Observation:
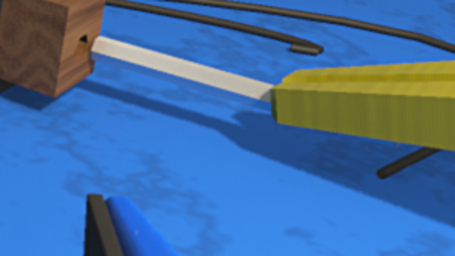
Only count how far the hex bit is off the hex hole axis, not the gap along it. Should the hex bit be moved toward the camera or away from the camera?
toward the camera
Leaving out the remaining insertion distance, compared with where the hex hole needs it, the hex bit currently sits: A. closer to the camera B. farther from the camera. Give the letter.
B
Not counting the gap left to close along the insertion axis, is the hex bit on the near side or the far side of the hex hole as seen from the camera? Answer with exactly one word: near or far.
far
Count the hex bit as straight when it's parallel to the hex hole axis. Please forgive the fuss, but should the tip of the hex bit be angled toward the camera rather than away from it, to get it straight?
No
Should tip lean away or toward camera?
away
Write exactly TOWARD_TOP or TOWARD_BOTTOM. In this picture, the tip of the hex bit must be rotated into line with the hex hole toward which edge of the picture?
TOWARD_TOP
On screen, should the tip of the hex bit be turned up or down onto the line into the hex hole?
up
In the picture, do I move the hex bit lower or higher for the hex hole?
Move it lower in the picture.
